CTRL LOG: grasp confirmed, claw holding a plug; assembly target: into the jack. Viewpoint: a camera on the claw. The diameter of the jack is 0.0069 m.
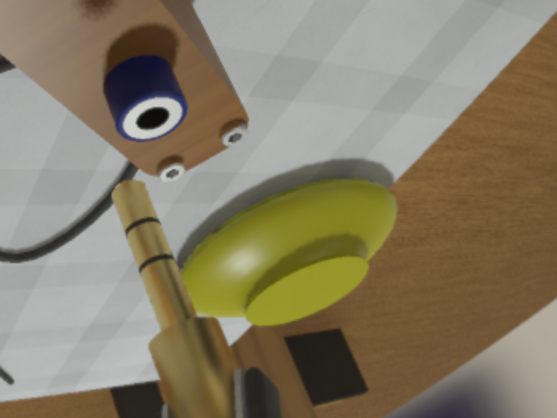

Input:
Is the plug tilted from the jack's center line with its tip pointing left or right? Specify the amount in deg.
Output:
1° left

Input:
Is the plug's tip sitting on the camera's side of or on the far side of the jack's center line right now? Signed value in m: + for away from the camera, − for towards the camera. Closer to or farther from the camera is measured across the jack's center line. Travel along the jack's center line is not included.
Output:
-0.0033

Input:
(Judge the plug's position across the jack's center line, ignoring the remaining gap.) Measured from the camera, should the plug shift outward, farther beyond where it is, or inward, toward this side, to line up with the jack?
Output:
Outward

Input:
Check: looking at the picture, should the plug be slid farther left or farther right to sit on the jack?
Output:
Farther right

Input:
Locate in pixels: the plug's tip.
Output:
(127, 187)

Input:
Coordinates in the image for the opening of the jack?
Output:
(152, 118)

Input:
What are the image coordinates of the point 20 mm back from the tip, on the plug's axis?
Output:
(163, 282)

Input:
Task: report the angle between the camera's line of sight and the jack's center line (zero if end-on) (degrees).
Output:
53

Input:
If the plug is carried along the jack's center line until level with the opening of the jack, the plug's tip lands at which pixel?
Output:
(105, 125)
